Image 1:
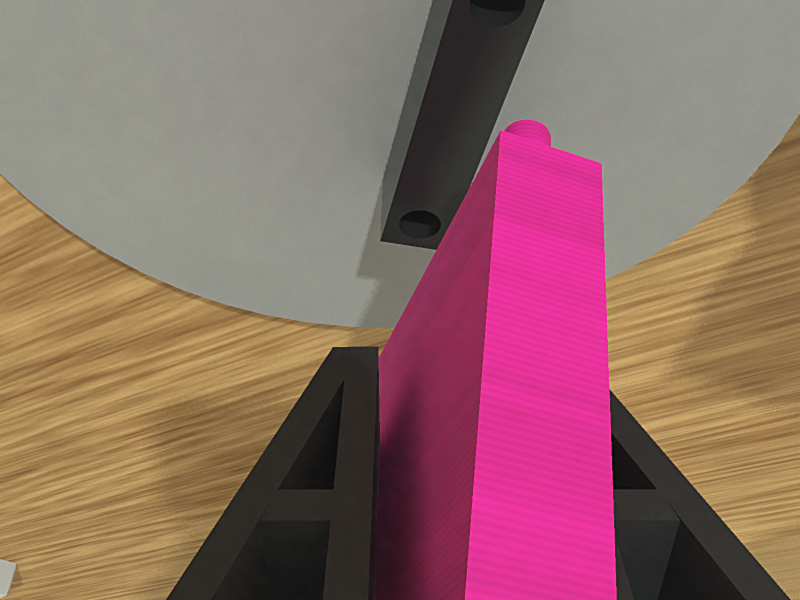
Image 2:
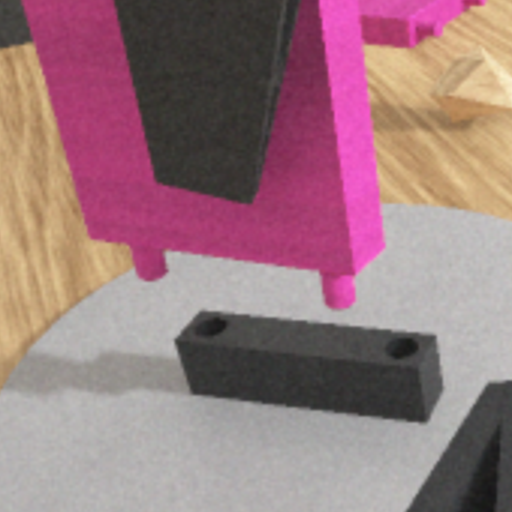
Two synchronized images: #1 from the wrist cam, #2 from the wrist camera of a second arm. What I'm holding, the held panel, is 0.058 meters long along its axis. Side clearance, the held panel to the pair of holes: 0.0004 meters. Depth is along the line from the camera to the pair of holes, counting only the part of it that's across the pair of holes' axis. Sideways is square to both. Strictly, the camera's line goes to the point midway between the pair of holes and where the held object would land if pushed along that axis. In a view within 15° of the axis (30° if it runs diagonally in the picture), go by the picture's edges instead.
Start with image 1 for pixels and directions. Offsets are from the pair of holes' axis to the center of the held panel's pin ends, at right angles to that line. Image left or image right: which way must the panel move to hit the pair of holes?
Image left
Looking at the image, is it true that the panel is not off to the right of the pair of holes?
No
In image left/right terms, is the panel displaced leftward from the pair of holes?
No
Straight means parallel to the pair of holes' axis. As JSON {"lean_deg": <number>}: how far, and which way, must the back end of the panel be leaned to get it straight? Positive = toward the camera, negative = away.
{"lean_deg": -2}
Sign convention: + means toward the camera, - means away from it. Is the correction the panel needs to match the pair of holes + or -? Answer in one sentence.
The correction is +.
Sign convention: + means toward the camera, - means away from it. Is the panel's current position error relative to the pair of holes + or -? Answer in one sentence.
The error is -.
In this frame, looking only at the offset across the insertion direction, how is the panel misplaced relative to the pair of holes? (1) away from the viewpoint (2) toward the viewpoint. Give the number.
1
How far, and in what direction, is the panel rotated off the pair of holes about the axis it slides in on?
5 degrees clockwise
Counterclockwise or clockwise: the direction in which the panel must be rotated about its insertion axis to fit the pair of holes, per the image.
counterclockwise
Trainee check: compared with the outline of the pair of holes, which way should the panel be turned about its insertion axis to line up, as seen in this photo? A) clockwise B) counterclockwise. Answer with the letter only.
B
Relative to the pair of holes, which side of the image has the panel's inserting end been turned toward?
Right
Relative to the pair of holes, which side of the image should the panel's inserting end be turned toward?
Left
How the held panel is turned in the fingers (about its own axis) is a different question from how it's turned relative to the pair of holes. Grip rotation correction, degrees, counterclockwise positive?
+17°
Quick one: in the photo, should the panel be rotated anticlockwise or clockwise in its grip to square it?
It should be rotated anticlockwise in its grip.
